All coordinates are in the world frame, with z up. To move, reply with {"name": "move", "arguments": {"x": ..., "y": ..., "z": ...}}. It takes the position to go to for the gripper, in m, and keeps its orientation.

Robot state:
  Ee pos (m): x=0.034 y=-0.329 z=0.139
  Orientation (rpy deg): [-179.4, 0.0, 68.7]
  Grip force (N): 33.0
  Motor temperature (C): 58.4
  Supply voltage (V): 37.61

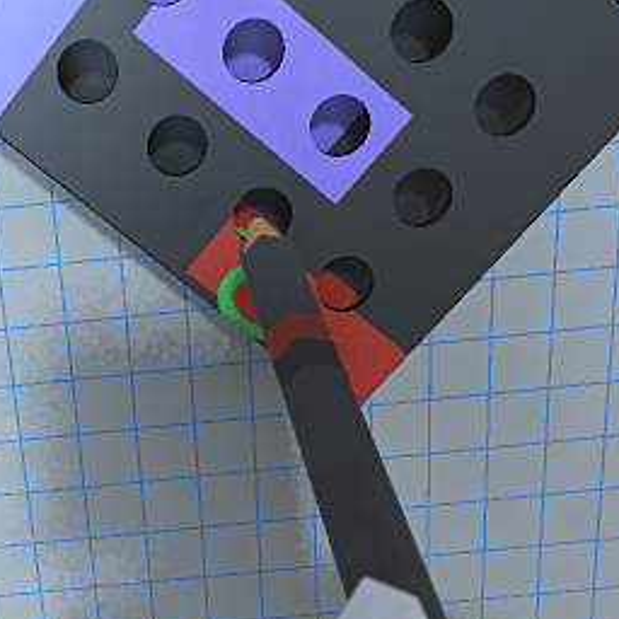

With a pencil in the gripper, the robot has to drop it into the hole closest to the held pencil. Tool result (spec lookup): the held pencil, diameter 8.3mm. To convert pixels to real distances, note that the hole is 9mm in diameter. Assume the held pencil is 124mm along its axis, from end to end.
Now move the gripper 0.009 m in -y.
{"name": "move", "arguments": {"x": 0.034, "y": -0.338, "z": 0.139}}
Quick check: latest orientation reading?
[-179.4, 0.0, 68.7]
